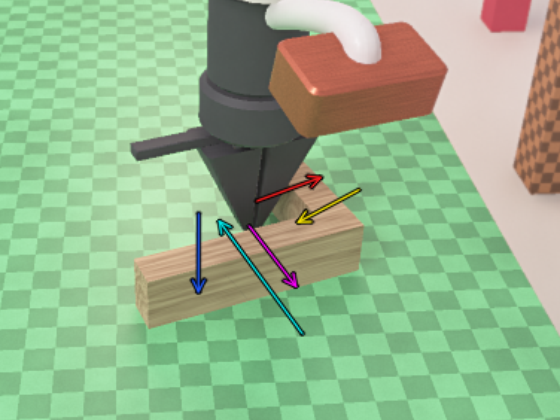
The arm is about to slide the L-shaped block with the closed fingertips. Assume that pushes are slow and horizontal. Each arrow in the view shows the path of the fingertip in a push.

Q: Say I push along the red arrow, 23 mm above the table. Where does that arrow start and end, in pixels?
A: From (256, 201) to (320, 177)

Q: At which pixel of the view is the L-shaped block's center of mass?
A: (268, 229)

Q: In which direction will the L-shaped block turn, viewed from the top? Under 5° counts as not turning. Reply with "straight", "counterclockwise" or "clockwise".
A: clockwise
